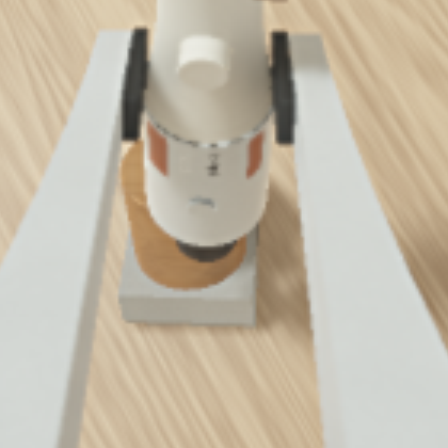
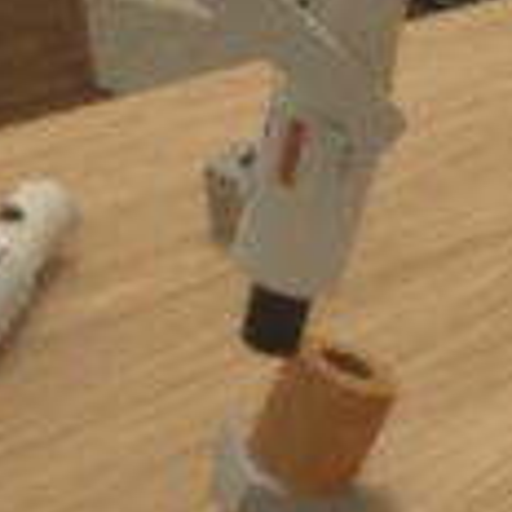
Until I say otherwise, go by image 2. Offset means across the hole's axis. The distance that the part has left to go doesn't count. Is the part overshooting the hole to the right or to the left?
left

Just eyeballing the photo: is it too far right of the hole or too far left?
It's too far left.

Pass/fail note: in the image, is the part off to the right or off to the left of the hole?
Off to the left

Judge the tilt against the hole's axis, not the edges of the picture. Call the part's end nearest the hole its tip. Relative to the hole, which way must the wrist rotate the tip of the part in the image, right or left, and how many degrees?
Left, 8 degrees

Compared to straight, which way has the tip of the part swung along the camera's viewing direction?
Away from the camera

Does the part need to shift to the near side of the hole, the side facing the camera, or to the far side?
far

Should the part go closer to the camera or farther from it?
Farther

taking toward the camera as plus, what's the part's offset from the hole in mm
+12.8 mm
